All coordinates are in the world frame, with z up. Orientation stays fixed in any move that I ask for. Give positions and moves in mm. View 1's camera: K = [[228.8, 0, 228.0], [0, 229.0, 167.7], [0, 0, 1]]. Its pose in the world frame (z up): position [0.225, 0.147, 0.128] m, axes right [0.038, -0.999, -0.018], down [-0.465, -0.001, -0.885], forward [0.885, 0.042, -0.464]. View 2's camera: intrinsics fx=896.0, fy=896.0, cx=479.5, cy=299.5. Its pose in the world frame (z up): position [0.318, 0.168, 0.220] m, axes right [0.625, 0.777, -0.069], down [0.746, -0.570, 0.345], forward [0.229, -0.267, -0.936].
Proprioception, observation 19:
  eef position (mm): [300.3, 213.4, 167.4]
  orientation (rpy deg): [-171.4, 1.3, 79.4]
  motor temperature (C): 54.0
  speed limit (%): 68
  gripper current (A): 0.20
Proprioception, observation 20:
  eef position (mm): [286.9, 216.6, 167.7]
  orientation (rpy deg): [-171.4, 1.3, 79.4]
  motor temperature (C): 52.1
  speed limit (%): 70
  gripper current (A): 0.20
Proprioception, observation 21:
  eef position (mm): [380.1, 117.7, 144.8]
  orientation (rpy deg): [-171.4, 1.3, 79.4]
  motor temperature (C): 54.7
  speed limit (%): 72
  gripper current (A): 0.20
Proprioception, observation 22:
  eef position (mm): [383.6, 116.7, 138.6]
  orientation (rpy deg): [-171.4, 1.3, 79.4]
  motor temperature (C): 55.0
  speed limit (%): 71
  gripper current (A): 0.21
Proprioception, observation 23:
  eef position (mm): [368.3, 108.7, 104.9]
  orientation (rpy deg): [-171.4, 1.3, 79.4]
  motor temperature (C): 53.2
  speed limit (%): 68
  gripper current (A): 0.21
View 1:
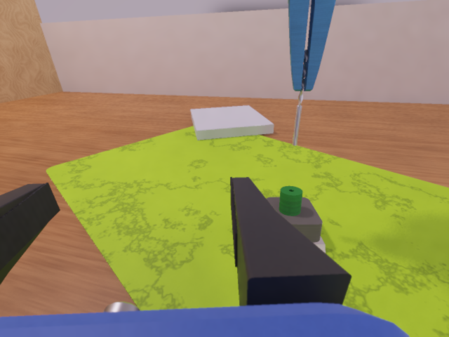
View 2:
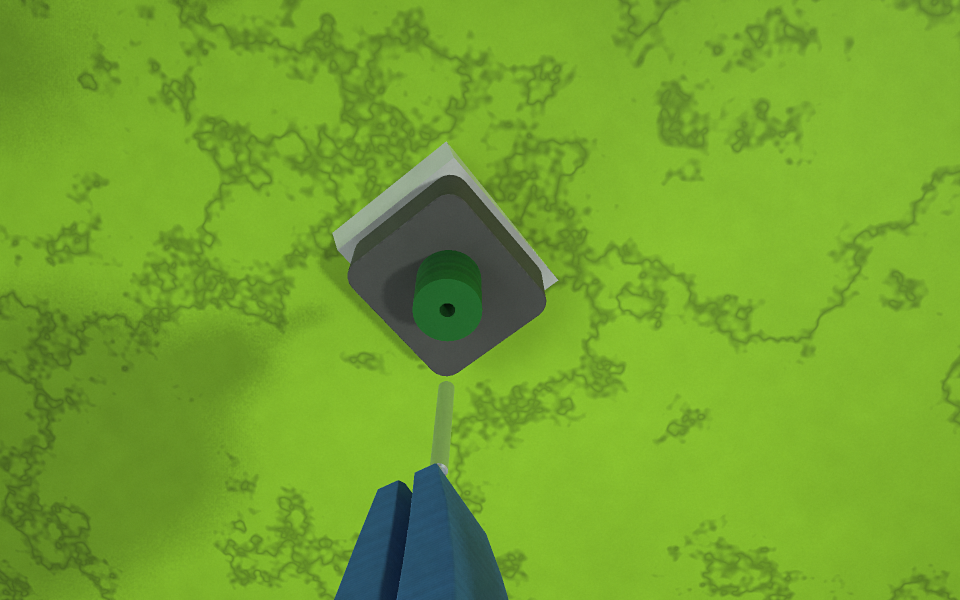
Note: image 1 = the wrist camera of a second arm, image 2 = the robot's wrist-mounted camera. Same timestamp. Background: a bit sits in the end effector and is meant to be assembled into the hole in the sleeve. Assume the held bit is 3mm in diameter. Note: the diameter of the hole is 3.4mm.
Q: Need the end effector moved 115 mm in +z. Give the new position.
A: [368.3, 108.7, 219.9]
